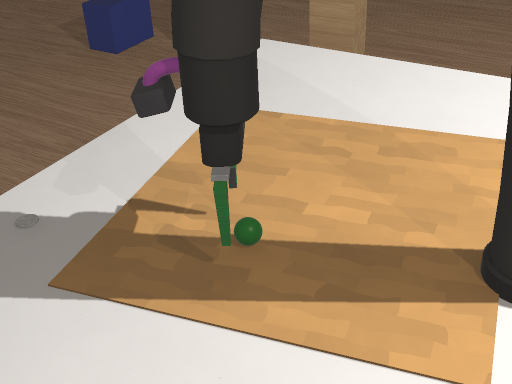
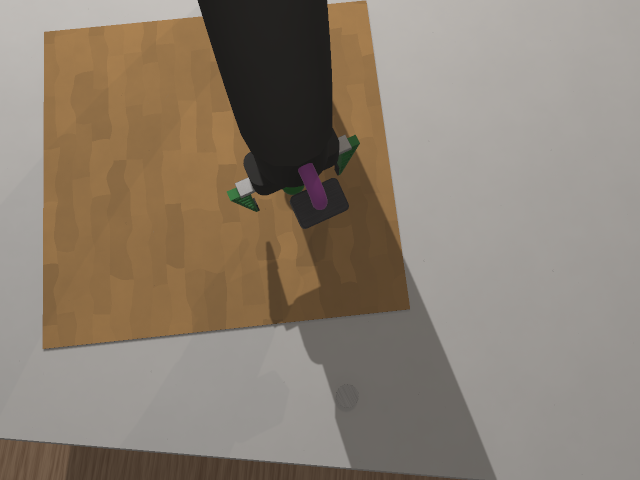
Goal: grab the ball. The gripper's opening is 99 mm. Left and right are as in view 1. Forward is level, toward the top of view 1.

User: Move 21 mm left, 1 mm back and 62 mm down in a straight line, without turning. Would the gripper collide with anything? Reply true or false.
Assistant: true
